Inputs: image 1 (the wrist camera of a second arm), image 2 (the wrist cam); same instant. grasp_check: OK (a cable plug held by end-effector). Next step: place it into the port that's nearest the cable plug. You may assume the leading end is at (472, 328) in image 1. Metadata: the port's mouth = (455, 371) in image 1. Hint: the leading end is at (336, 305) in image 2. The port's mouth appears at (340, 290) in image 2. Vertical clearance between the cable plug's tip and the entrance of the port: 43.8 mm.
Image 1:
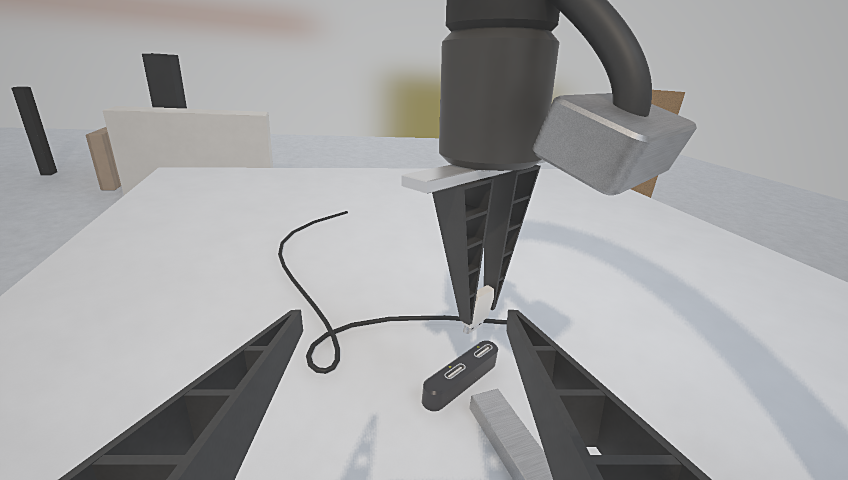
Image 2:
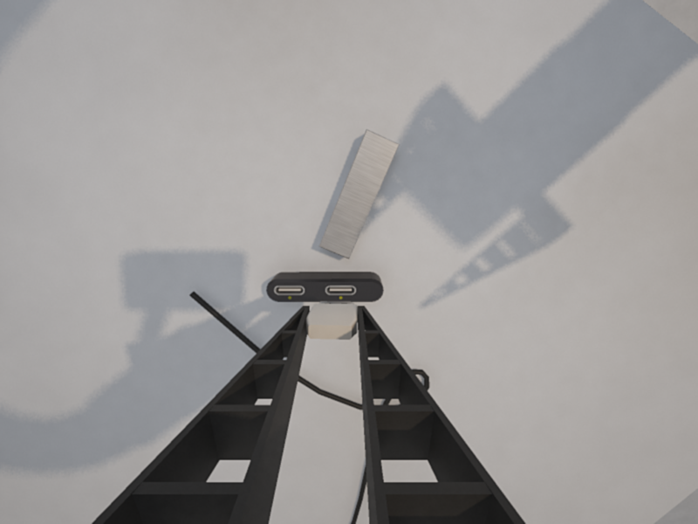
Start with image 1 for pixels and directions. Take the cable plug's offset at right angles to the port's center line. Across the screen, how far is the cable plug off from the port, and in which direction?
7.8 mm to the right
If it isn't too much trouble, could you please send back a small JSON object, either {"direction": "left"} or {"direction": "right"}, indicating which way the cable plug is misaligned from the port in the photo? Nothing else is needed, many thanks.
{"direction": "right"}
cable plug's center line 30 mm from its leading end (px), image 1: (483, 291)
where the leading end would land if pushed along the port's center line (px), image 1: (465, 377)
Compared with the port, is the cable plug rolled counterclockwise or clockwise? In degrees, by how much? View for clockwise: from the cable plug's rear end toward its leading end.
clockwise, 1°
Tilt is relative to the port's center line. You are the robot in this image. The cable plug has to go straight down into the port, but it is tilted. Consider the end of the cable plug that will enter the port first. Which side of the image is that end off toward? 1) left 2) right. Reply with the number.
1
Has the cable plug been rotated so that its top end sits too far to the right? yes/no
yes
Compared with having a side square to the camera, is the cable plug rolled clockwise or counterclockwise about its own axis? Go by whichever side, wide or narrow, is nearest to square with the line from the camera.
clockwise
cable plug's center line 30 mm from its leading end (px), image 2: (330, 331)
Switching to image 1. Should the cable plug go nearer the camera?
No
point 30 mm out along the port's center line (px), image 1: (459, 338)
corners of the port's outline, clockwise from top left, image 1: (444, 375), (460, 363), (465, 366), (449, 379)
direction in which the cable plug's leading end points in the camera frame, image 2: [0.04, -0.16, 0.99]
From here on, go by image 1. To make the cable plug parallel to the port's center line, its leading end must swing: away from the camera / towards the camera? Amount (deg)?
towards, 2°
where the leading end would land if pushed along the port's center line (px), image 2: (340, 277)
